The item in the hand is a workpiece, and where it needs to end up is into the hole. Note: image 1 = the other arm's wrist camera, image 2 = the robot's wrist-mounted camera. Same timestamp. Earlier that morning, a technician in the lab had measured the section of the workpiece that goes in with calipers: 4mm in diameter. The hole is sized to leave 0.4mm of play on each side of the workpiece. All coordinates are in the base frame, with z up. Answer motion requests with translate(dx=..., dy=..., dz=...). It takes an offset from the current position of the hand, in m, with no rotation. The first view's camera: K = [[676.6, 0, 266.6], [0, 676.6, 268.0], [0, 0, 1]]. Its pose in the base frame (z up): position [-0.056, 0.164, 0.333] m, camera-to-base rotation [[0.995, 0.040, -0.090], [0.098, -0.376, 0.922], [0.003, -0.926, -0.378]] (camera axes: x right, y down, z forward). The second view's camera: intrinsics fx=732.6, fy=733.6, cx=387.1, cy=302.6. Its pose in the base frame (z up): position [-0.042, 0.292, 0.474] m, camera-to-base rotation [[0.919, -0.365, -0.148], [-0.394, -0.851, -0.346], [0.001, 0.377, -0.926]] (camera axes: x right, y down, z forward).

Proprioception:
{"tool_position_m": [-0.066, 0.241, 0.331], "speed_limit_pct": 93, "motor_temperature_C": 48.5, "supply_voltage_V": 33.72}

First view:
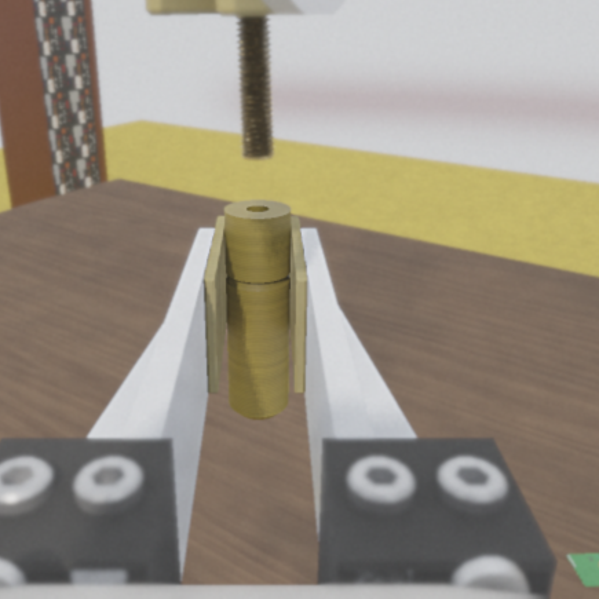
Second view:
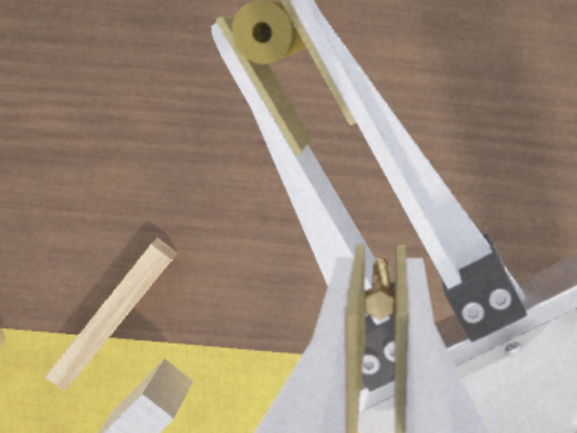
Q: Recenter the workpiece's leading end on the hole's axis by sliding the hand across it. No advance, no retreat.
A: translate(dx=-0.006, dy=0.056, dz=-0.001)
